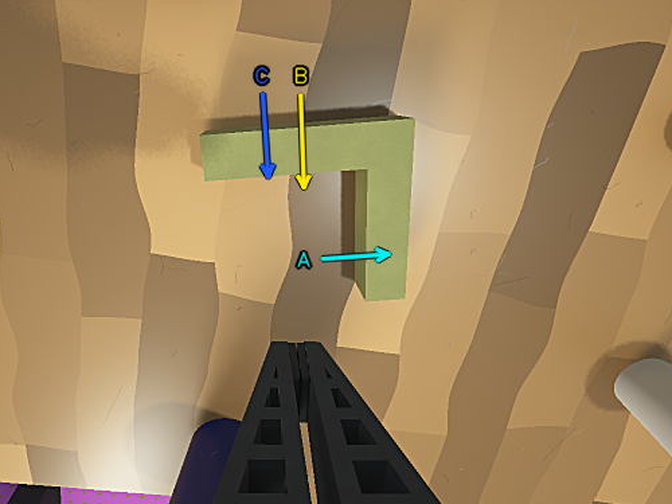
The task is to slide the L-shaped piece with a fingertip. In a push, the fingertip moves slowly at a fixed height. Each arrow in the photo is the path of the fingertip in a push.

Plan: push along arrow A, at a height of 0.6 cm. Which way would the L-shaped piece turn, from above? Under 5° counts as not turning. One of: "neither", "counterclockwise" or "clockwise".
counterclockwise
